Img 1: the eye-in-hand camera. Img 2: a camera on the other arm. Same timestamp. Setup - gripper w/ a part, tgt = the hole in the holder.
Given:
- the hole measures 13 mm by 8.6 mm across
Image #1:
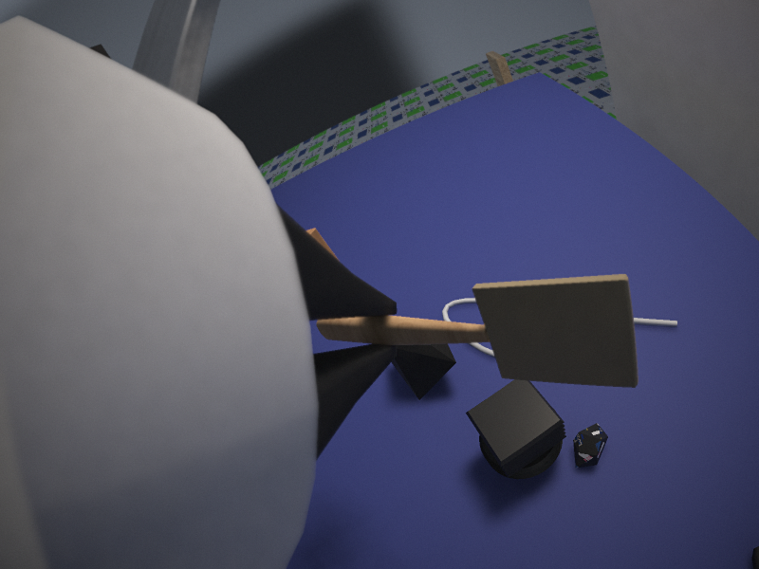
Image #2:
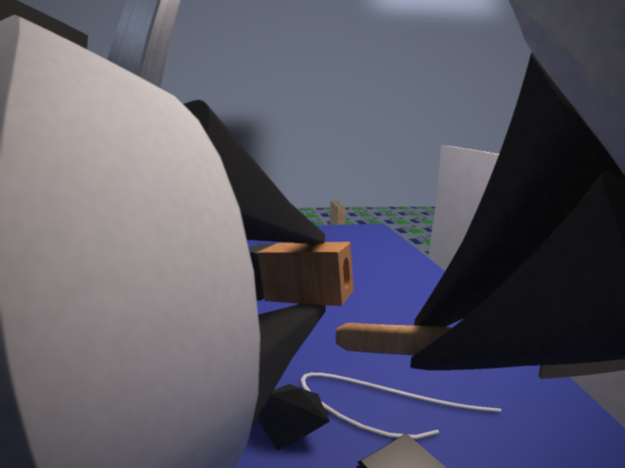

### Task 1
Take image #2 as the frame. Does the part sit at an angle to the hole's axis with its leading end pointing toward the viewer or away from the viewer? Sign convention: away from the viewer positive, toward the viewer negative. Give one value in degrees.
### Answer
0
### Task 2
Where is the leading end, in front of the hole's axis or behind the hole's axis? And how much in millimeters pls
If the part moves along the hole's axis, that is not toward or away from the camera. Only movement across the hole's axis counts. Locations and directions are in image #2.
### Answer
8 mm in front
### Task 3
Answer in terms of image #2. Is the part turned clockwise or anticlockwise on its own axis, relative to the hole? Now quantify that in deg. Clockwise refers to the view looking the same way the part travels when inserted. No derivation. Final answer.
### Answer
13° clockwise
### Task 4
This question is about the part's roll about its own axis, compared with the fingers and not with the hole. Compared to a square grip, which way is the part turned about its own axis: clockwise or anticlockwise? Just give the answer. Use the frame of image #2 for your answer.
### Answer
anticlockwise
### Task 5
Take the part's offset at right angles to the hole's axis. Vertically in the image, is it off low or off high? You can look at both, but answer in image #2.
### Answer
Low
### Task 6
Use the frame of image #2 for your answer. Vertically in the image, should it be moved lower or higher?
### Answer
Higher
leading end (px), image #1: [321, 326]
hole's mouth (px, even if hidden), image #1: [318, 262]
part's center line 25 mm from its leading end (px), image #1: [360, 328]
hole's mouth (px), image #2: [346, 272]
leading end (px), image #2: [337, 336]
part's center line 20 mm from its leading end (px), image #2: [388, 339]
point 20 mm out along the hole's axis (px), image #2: [394, 273]
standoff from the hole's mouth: 0 mm
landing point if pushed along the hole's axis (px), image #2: [337, 336]
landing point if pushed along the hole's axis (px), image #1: [321, 326]
